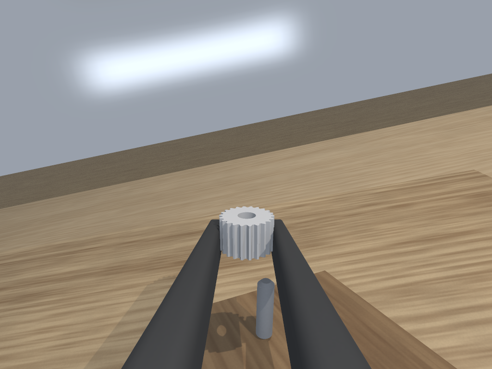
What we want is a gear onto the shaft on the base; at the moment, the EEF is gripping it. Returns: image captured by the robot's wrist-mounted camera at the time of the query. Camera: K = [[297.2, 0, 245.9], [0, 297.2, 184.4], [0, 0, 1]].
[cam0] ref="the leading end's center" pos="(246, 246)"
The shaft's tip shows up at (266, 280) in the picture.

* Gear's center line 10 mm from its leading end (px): (246, 223)
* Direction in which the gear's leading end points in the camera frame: [0.00, 0.97, 0.26]
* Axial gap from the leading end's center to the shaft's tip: 11.6 mm
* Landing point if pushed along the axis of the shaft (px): (246, 273)
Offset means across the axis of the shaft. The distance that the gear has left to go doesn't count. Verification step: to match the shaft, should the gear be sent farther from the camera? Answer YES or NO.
NO
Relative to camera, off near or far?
Far
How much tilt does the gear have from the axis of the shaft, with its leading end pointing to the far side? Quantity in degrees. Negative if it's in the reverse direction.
-1
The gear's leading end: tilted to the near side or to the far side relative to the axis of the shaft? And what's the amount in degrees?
Near side, 1°
